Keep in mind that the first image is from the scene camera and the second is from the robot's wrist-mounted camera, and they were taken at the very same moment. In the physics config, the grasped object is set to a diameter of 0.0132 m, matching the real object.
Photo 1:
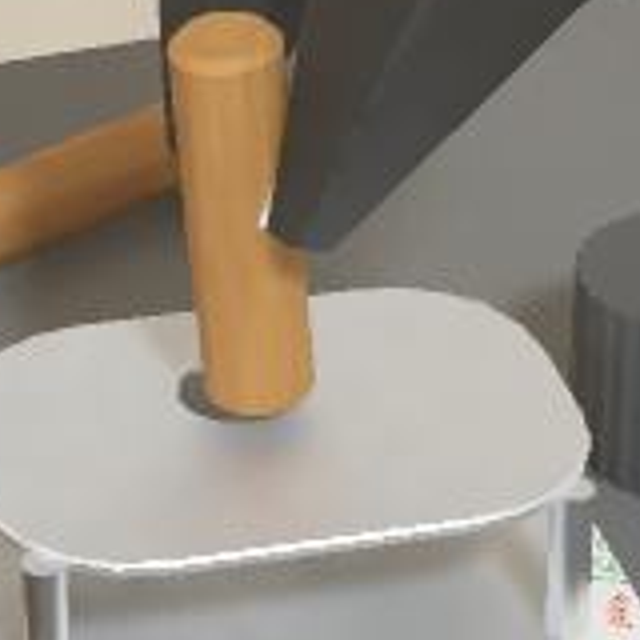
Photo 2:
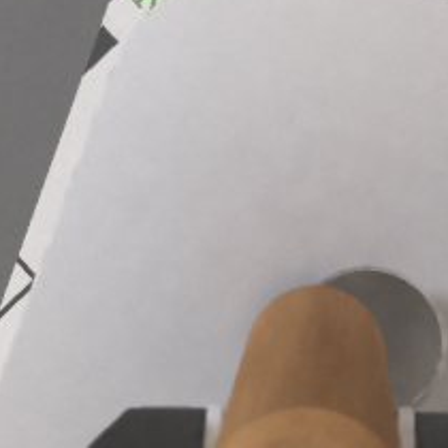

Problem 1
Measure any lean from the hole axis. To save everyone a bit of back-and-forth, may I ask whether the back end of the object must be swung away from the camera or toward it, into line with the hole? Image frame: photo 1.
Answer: Away

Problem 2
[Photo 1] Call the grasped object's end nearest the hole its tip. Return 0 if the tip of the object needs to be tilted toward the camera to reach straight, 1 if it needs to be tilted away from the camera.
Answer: 0

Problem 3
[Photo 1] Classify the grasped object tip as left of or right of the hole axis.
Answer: Right

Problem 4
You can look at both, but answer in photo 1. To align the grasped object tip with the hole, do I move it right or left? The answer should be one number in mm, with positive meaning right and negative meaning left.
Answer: -2.8

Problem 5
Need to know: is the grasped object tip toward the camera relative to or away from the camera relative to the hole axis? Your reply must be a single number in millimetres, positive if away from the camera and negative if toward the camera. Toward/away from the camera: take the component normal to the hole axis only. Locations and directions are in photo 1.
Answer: -4.2

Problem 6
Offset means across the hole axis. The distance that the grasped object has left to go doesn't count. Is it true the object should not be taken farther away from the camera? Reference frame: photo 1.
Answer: No

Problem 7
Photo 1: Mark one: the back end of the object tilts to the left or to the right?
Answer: left

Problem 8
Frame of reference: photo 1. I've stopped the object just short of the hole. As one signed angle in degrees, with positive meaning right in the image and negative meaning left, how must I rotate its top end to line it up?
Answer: 5°
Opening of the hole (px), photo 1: (237, 385)
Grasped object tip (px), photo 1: (260, 389)
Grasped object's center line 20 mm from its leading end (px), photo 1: (246, 250)
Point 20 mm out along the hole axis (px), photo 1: (236, 242)
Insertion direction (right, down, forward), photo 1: [0.04, 0.91, 0.42]
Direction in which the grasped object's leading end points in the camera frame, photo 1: [0.12, 0.88, 0.46]
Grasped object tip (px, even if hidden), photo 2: (315, 353)
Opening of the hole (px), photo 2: (368, 346)
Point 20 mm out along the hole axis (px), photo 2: (372, 419)
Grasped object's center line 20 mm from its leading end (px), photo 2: (311, 405)
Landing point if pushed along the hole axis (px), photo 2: (315, 345)
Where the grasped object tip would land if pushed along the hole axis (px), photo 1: (260, 405)
